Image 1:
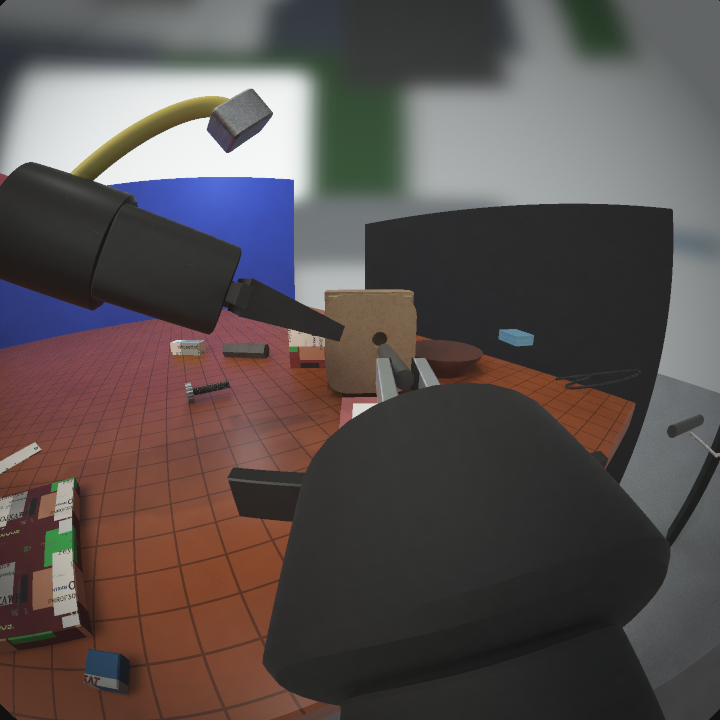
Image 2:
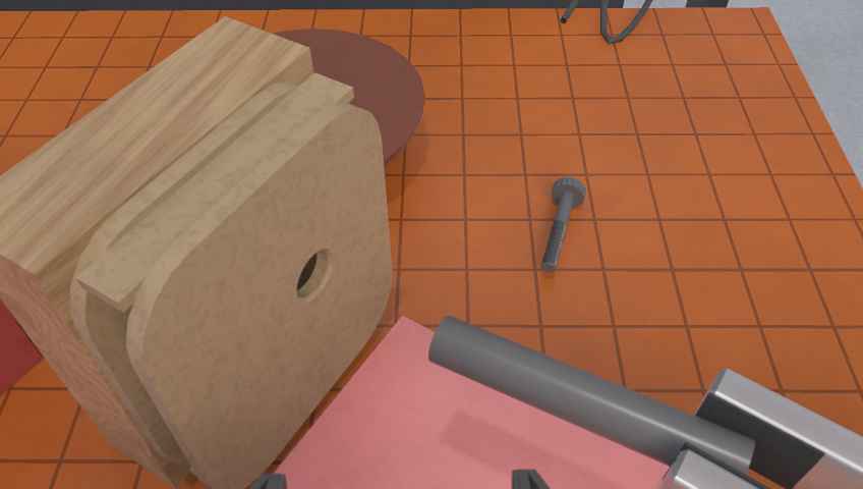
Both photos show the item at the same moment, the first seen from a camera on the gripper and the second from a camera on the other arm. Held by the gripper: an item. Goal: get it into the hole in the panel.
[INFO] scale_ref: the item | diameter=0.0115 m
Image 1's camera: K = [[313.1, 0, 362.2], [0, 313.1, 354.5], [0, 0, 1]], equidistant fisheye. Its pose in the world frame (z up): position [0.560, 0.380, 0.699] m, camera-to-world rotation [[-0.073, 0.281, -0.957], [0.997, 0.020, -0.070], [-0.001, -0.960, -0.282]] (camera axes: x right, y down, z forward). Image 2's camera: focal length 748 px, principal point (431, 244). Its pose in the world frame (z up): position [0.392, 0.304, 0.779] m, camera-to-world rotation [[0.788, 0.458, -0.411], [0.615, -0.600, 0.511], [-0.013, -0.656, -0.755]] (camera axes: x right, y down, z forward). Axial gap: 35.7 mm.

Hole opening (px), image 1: (380, 339)
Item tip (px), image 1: (384, 351)
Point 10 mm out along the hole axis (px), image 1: (381, 342)
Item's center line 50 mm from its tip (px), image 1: (397, 370)
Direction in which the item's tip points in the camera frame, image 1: [-0.09, -0.24, 0.97]
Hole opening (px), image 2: (315, 275)
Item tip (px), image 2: (440, 338)
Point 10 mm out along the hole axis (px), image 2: (348, 292)
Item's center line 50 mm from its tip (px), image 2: (655, 429)
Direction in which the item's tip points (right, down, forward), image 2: [-0.88, -0.33, 0.35]
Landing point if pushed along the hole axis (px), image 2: (315, 275)
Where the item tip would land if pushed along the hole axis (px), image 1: (380, 339)

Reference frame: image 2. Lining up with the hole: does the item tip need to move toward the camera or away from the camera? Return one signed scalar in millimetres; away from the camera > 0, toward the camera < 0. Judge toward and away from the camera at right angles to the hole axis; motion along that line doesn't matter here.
0.0

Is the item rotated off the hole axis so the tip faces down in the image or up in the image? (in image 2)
Down

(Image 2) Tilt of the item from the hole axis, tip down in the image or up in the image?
Down

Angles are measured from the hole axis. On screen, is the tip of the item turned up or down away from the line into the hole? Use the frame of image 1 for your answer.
down

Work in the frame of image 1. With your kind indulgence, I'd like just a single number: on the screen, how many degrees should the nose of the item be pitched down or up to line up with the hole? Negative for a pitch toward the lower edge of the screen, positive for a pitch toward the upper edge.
+2°
